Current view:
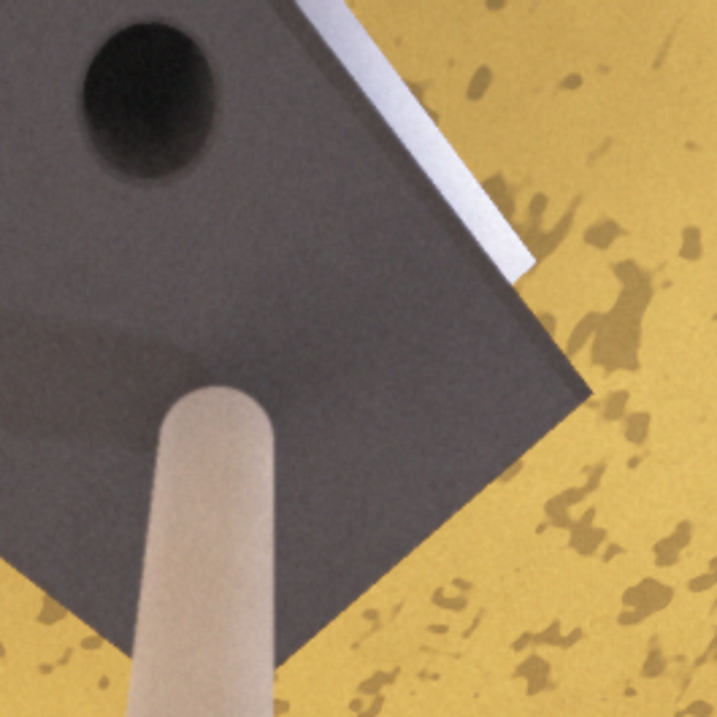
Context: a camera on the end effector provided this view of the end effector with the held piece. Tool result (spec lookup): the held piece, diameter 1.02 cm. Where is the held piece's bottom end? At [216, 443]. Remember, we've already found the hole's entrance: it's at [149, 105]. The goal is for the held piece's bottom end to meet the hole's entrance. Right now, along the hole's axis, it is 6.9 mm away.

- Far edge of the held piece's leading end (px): [232, 494]
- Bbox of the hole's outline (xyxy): [82, 24, 216, 180]
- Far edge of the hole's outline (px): [171, 176]
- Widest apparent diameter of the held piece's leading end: 113 px
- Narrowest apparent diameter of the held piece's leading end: 109 px
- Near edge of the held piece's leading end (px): [199, 389]
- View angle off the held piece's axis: 26 degrees
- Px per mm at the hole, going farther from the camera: 14.3
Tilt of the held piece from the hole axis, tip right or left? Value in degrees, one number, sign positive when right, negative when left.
9
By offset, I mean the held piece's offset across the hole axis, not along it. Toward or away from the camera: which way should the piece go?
Toward the camera
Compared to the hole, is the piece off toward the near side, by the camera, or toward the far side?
Toward the far side, 24.9 mm.
